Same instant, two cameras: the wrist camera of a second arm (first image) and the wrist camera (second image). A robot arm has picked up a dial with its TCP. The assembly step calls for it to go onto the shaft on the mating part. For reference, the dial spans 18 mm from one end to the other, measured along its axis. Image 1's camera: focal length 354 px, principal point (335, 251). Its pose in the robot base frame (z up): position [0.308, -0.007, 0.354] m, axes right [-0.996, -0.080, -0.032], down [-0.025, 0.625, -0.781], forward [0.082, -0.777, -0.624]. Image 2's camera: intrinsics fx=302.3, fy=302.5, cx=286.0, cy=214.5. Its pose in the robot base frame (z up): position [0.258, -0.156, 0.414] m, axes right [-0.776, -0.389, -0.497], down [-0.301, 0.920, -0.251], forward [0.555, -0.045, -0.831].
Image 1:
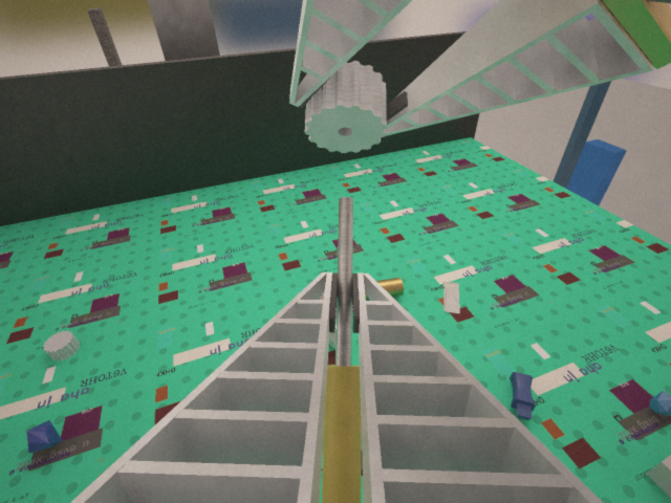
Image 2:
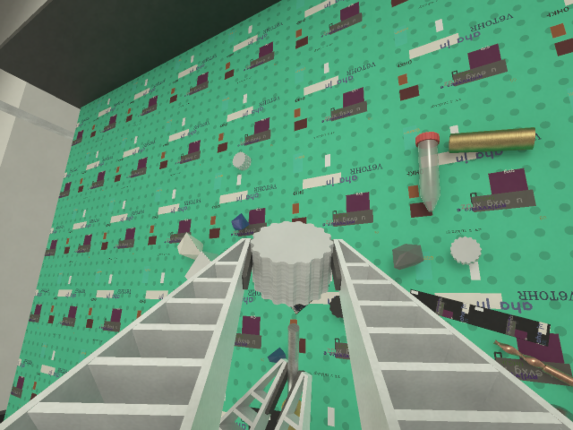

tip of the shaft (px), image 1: (346, 199)
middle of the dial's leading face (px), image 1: (345, 131)
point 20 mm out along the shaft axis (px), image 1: (346, 150)
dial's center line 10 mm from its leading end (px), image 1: (345, 108)
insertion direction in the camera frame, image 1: [-0.02, 0.97, -0.25]
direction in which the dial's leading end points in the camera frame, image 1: [-0.02, 0.97, -0.25]
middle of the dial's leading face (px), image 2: (291, 279)
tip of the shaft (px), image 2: (293, 327)
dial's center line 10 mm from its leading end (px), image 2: (291, 258)
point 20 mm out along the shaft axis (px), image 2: (294, 292)
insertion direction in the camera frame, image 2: [0.00, 0.90, 0.44]
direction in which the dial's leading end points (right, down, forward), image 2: [0.00, 0.90, 0.44]
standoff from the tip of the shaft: 27.1 mm
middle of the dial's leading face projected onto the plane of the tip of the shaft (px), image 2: (291, 328)
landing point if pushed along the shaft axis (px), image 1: (344, 198)
